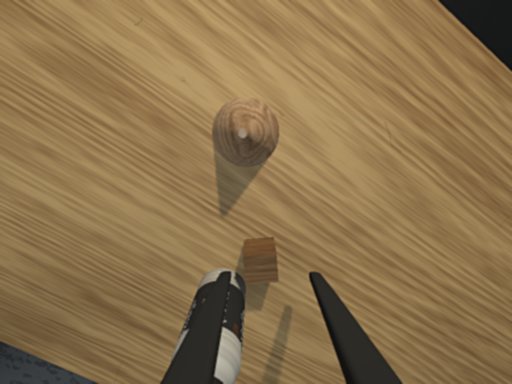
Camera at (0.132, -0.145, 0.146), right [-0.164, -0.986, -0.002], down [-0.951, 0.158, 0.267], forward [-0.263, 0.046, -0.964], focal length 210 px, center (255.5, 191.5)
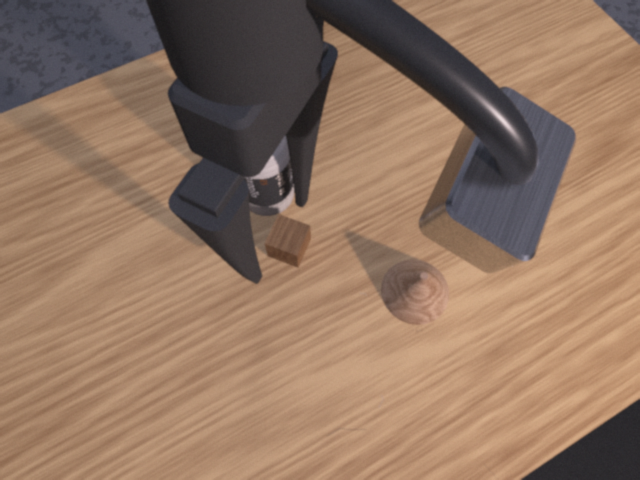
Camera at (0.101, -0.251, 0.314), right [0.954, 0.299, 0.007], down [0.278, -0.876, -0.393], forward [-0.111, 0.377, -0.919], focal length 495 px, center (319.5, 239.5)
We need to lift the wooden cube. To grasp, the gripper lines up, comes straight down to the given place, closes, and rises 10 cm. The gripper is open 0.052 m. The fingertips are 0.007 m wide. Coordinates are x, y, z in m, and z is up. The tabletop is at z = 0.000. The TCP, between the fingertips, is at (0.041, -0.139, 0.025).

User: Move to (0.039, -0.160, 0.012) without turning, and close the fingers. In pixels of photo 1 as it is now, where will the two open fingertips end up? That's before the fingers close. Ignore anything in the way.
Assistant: (262, 260) and (333, 261)

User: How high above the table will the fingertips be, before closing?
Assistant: 0.012 m

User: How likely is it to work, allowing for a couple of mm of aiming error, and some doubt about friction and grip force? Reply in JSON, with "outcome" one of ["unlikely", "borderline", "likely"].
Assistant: {"outcome": "unlikely"}

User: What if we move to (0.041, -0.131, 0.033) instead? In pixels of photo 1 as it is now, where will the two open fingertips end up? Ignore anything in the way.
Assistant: (216, 284) and (298, 285)

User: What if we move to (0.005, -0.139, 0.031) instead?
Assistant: (240, 323) and (316, 324)

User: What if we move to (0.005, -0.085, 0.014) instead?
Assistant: (173, 314) and (239, 314)

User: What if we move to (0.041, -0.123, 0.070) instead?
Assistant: (186, 340) and (296, 341)

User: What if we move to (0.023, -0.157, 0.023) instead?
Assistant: (261, 291) and (336, 291)

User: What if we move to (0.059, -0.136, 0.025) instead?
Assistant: (221, 252) and (301, 253)
